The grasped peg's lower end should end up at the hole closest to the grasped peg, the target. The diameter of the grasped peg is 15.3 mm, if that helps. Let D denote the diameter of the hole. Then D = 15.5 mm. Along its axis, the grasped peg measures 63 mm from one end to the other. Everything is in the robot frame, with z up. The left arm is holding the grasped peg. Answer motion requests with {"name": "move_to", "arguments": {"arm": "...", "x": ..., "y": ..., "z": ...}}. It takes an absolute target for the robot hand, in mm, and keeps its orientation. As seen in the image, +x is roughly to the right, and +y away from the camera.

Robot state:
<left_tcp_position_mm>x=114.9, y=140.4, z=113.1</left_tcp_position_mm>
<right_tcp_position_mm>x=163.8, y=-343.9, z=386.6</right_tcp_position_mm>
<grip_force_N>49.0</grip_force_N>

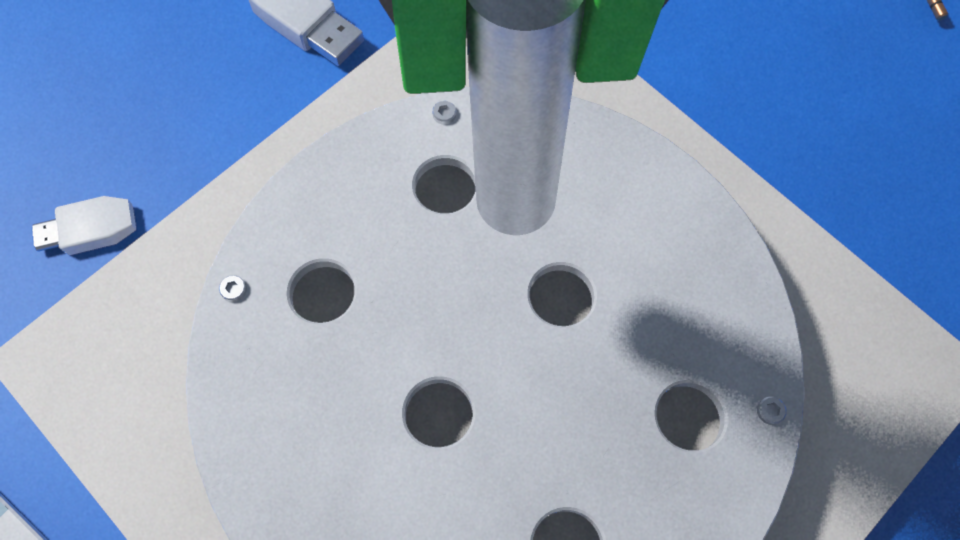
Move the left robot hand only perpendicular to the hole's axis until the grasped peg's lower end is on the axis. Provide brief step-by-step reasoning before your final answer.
Now at x=114.9, y=140.4, z=113.1
Move by x=13.6, y=-3.2, z=0.0
x: 114.9 + 13.6 = 128.5
y: 140.4 - 3.2 = 137.2
z: 113.1 + 0.0 = 113.1
Final answer: {"name": "move_to", "arguments": {"arm": "left", "x": 128.5, "y": 137.2, "z": 113.1}}
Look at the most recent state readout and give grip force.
49.0 N
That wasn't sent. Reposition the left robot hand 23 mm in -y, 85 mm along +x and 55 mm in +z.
{"name": "move_to", "arguments": {"arm": "left", "x": 199.9, "y": 117.4, "z": 168.1}}
